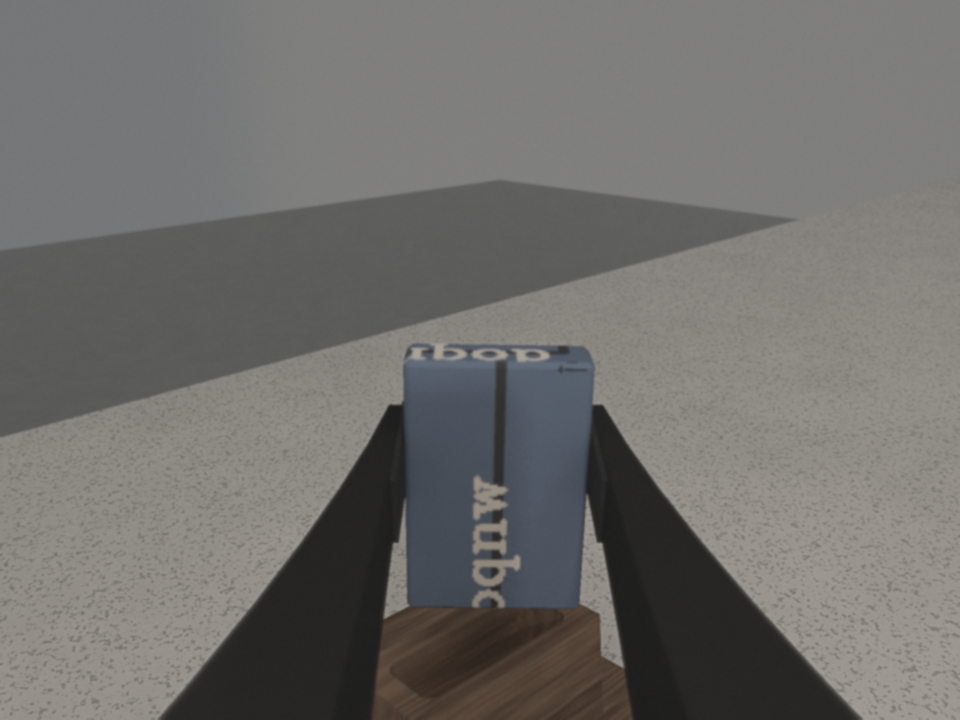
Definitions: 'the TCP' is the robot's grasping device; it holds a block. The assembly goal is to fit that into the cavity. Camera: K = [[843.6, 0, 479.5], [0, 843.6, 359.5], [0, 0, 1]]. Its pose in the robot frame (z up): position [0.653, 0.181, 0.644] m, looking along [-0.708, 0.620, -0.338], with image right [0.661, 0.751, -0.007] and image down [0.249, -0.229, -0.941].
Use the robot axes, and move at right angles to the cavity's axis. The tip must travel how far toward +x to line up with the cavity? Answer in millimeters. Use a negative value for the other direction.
2.1

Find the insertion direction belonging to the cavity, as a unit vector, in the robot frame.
[0.08, 0.00, -1.00]

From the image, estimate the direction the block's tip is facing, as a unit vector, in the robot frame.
[-0.01, -0.02, -1.00]

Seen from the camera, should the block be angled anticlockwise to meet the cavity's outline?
Yes

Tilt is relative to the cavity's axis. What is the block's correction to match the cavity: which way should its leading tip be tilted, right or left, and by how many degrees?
Right, 4 degrees

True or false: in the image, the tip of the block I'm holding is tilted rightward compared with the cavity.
False

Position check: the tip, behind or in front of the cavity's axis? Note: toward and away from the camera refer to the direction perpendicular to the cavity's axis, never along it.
behind

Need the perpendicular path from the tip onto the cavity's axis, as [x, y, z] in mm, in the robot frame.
[2.1, -5.8, 0.2]

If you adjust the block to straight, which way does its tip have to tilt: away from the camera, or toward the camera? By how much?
Toward the camera, 4 degrees

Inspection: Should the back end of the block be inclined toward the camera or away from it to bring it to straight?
The back end should be inclined 4° away from the camera.
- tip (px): (492, 594)
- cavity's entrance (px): (480, 641)
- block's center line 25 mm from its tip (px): (495, 483)
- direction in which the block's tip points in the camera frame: [-0.02, 0.94, 0.34]

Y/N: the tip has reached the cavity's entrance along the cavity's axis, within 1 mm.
no
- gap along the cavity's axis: 7.1 mm
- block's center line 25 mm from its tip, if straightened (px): (485, 480)
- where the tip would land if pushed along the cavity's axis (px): (494, 625)
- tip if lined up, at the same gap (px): (477, 610)
